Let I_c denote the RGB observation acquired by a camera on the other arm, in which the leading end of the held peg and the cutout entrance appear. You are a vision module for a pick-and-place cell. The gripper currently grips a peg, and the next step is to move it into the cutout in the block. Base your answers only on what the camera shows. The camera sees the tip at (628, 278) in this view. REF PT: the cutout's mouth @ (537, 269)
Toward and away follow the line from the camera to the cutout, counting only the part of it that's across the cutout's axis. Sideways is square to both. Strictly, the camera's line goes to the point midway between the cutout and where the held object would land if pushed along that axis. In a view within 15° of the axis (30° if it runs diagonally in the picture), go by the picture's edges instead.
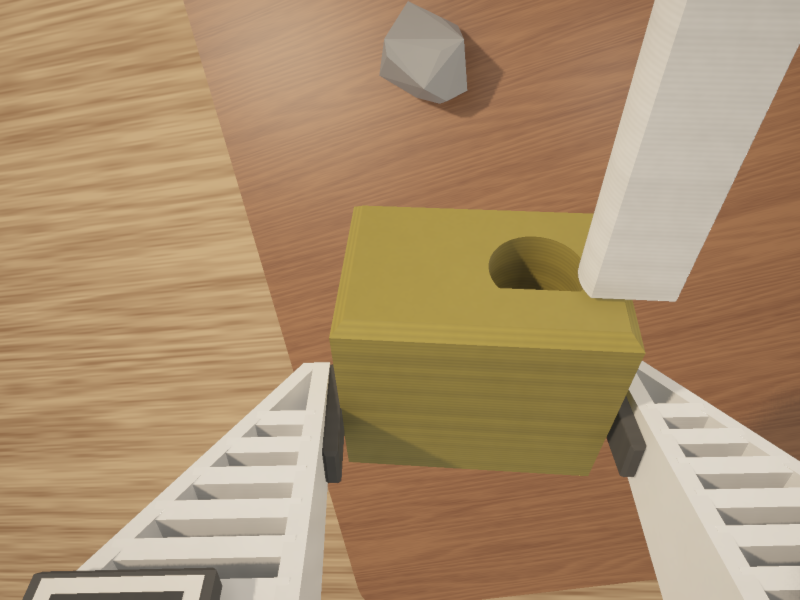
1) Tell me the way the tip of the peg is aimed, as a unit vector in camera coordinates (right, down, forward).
[0.01, 0.67, 0.74]
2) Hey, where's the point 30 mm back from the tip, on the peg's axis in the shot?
(719, 36)
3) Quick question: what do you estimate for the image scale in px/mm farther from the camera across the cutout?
5.5
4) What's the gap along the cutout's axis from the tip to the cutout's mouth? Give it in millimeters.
1.1 mm
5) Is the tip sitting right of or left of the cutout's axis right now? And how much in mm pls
Right, 10.8 mm
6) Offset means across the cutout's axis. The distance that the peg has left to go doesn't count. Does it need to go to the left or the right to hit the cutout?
left
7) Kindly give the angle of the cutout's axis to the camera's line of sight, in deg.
46°
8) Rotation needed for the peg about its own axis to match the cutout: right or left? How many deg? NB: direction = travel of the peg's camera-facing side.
0°
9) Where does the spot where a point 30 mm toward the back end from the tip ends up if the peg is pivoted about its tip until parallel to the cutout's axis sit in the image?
(719, 36)
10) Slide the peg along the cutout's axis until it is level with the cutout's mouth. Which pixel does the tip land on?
(625, 285)
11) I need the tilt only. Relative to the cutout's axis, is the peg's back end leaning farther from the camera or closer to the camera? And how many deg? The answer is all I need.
0°
